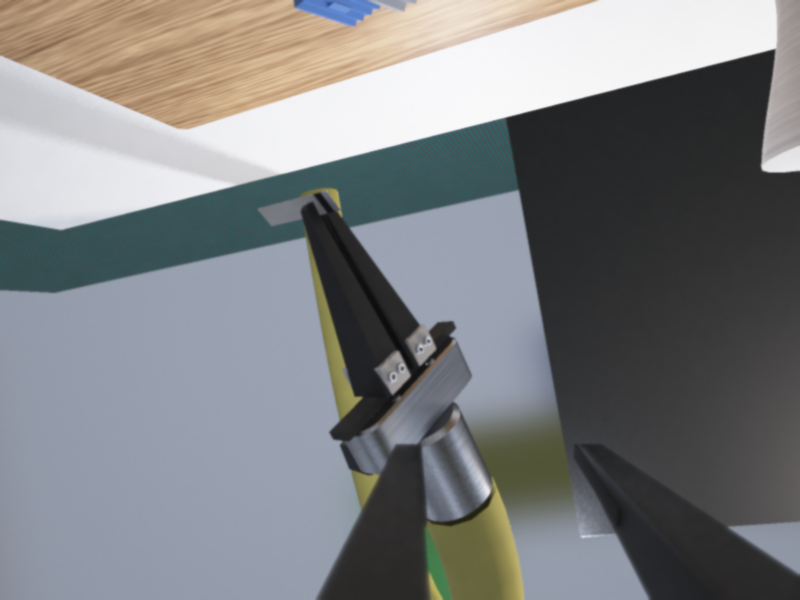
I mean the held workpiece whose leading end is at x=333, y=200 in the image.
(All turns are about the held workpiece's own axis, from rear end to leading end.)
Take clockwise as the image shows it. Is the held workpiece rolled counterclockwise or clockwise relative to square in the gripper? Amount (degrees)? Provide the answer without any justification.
15.8° counterclockwise

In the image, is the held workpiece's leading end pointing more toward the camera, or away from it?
toward
